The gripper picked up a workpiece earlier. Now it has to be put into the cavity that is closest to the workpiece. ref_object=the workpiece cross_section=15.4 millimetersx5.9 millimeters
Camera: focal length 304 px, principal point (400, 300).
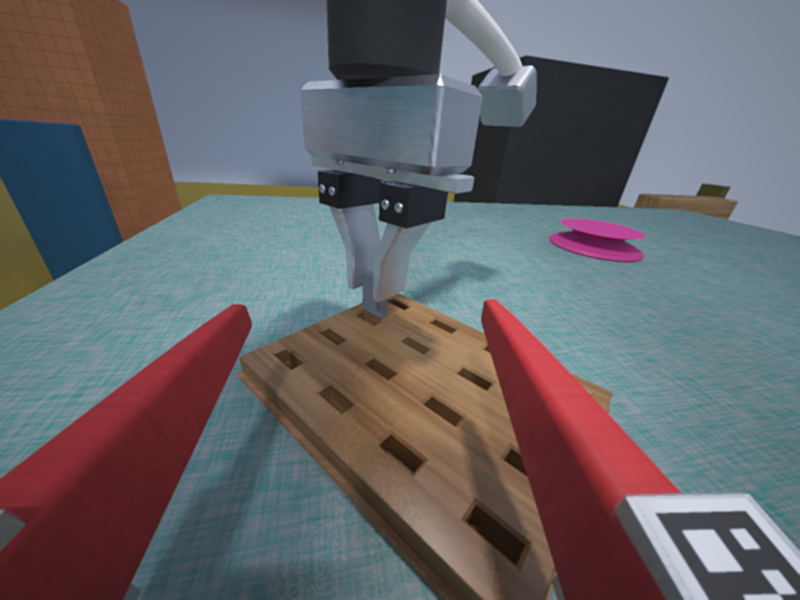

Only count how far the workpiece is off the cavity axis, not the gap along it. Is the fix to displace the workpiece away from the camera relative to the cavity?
No

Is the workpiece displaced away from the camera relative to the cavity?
Yes

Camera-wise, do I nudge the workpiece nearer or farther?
nearer

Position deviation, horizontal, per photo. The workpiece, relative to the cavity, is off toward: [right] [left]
Right

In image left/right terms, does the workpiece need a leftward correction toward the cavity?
Yes

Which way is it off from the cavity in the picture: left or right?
Right
